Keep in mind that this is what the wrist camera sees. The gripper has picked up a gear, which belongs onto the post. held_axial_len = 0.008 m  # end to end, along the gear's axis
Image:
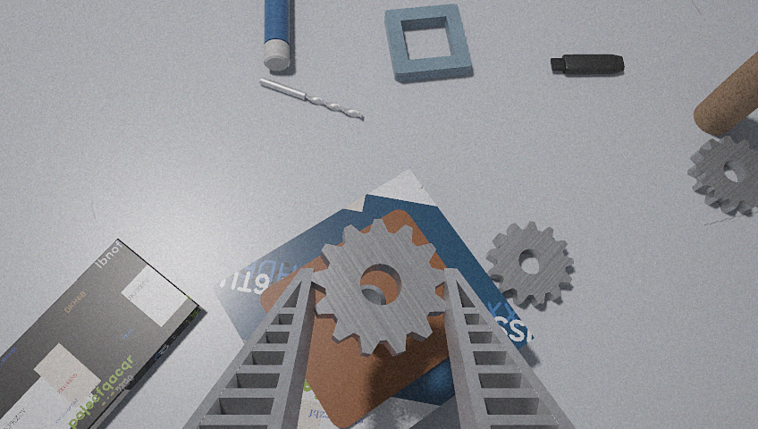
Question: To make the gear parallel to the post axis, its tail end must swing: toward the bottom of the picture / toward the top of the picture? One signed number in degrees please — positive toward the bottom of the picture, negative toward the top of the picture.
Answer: 0
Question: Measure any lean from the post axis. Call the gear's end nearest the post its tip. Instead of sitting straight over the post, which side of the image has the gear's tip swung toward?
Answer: Left
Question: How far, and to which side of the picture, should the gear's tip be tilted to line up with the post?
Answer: 5° to the right
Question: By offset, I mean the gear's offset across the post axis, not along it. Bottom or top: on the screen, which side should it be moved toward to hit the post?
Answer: bottom
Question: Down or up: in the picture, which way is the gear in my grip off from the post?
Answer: up
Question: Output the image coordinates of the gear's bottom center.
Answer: (377, 290)
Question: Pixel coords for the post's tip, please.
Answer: (367, 301)
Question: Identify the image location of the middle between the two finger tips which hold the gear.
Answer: (378, 288)
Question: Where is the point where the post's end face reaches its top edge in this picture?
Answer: (367, 288)
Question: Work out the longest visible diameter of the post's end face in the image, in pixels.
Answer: 26
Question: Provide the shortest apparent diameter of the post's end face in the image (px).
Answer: 26
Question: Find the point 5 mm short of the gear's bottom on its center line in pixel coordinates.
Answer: (379, 286)
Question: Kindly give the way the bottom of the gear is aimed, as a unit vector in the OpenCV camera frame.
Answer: [-0.12, 0.34, 0.93]
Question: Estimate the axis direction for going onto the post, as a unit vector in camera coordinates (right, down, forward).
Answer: [-0.04, 0.34, 0.94]
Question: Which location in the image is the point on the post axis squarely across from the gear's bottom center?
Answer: (368, 295)
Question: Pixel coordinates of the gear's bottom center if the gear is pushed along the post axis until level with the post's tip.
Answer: (376, 296)
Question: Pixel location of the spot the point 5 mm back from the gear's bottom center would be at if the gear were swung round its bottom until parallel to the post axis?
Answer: (378, 286)
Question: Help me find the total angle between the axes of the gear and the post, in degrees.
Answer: 5
